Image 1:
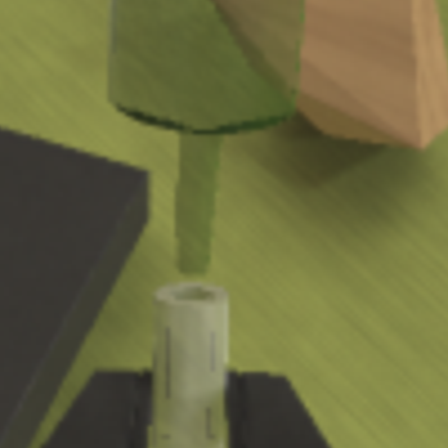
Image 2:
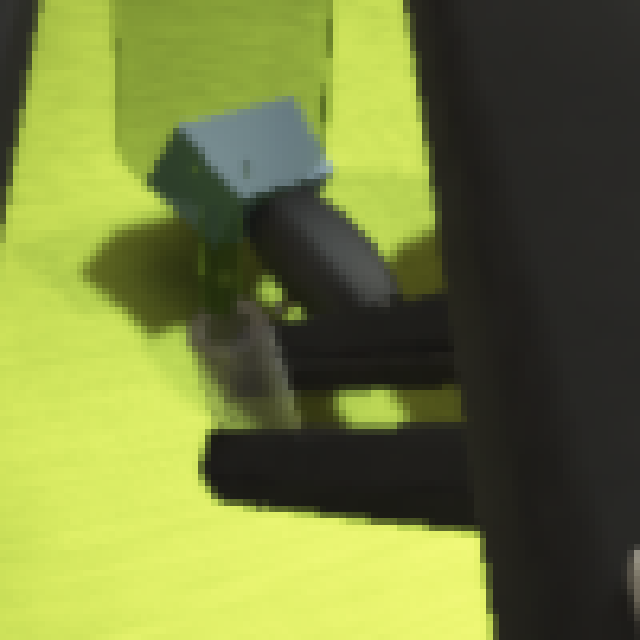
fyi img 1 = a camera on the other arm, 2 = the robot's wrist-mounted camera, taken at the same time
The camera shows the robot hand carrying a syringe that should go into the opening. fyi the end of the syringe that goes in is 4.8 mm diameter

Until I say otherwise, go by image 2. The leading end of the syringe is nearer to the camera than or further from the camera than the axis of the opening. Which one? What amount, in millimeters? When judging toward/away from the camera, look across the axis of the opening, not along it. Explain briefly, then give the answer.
Image 2: tip at (219, 305), opening at (226, 326)
Image 1: tip at (192, 268), opening at (191, 293)
Let g be the gap along the axis, d the offset away from image 2's camera, and s the offset to the right in image 2
s ≈ 0.0 mm
In image 2 it looks 2.4 mm out along the axis: 0.76 g + 0.65 d = 2.4
In image 1 it looks 0.0 mm across the axis (right is positive): 0.92 d + 0.39 s = 0.0
Solving: g = 3.2 mm, d = 0.0 mm
So: 0.0 mm
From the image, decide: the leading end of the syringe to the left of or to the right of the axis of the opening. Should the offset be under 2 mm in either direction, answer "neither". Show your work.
Tip at (219, 305), opening at (226, 326)
Gap along the axis ≈ 3.1 mm
Pushed straight in, it lands at (226, 326)
Its miss has a component of 0.1 px to the right
Scale that way ≈ 9.63 px/mm
Offset = 0.1 / 9.63 = 0.0 mm
So: neither
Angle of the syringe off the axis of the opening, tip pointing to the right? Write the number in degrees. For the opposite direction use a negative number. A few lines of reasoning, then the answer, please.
Tip at (219, 305)
30 mm back along its center line: (222, 69)
If it were straight, that would be at (146, 73)
The difference has a component of 73.0 px to the right
At about 10.61 px/mm, that's 73.0 / 10.61 = 6.9 mm
Its rear end leans asin(6.9 / 30) = 13° that way, so its tip points to the left
So: -13
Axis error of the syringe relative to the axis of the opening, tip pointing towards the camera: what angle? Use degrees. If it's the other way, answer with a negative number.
-4
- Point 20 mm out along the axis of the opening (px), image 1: (195, 125)
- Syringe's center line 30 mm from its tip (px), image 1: (206, 23)
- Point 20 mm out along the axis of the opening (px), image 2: (180, 180)
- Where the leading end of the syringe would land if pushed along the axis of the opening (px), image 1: (192, 293)
